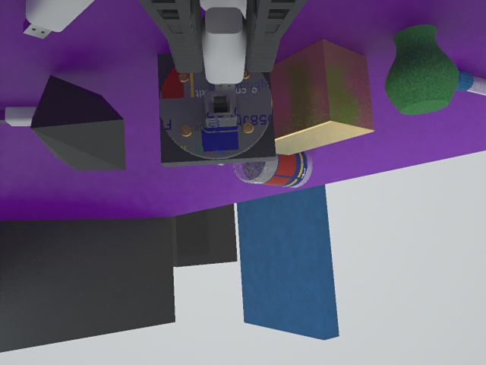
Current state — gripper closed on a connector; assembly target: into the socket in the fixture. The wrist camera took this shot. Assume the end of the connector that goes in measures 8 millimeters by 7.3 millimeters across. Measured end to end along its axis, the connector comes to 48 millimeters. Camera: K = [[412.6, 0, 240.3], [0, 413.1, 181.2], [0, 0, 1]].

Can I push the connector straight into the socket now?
Not yet. Twist the connector 2° counterclockwise, as seen from its back end. Shift the connector 2.3 mm left and 1.7 mm closer to the camera. Then guide it straight in.

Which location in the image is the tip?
(224, 82)

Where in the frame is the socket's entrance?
(220, 104)

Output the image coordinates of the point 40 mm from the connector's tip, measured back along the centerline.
(224, 34)

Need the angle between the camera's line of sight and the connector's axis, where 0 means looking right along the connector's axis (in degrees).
22°

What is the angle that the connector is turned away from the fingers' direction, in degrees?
0°

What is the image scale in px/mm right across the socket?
2.1

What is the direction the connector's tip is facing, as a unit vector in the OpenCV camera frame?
[-0.03, 0.15, 0.99]

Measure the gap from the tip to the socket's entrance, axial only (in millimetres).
22.0 mm

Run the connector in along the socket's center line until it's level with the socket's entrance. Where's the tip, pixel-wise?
(225, 100)

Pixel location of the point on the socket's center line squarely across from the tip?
(219, 86)

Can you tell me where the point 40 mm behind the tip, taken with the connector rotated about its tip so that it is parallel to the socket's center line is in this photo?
(224, 34)
